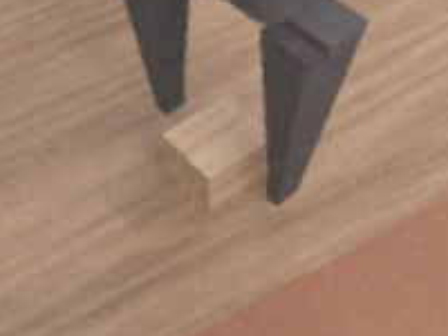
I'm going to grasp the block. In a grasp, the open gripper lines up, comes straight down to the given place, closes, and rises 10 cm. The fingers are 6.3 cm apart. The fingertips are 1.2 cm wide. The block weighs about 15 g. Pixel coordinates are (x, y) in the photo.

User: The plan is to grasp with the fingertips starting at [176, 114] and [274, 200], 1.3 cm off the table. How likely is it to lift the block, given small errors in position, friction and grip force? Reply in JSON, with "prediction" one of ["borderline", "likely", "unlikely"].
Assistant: {"prediction": "likely"}
